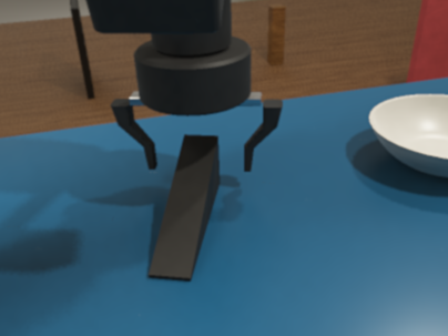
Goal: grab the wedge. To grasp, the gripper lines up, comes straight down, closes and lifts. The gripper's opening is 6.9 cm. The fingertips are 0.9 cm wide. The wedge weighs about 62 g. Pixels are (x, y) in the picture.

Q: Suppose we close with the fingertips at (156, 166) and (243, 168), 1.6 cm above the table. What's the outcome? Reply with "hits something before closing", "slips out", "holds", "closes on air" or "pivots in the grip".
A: holds
